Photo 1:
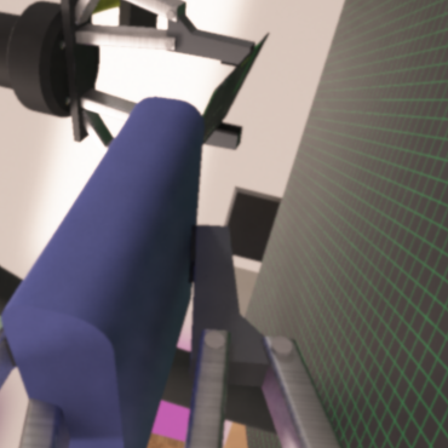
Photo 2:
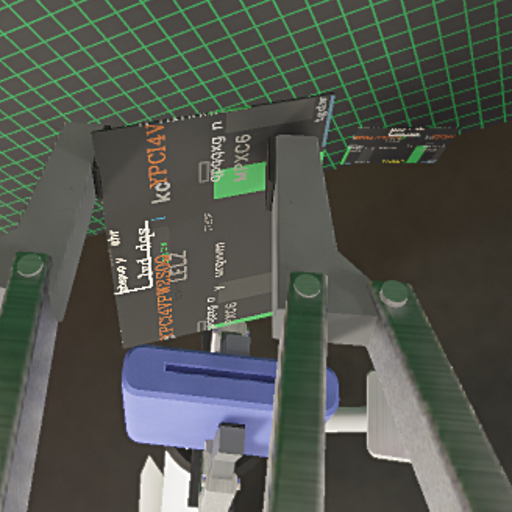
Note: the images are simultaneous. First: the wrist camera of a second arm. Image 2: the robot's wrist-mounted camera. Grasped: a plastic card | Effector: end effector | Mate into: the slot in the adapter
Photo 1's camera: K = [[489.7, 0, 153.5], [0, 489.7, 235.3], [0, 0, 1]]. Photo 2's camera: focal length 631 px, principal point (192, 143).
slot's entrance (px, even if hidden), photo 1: (172, 213)
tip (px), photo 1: (189, 143)
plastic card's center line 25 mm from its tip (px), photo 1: (208, 120)
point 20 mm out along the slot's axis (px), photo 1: (186, 177)
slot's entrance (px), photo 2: (235, 374)
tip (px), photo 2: (210, 328)
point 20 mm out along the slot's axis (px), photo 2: (241, 357)
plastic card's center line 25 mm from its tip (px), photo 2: (211, 280)
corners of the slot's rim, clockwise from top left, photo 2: (166, 363), (305, 379), (306, 385), (165, 370)
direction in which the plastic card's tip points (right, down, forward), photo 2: [0.00, 0.74, 0.68]
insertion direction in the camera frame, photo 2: [-0.05, 0.61, 0.79]
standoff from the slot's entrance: 64 mm
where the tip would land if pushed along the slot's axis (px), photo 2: (197, 392)
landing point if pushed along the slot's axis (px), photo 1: (147, 240)

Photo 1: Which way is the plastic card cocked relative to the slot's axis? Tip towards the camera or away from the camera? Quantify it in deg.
1.3° towards

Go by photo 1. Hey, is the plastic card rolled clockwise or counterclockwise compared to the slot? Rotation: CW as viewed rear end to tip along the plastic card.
counterclockwise

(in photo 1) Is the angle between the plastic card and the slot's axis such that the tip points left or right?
left

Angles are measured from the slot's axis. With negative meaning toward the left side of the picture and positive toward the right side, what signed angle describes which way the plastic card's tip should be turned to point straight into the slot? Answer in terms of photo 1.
+9.8°

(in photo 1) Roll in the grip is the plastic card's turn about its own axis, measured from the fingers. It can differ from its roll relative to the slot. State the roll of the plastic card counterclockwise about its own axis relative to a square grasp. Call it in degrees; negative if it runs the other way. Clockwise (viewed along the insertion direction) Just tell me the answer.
19.1

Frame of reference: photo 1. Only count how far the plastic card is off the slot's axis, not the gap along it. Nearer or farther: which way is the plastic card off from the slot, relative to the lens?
Farther

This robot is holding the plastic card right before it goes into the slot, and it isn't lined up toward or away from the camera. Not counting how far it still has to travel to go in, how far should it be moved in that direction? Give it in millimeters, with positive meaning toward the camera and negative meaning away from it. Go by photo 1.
+16 mm
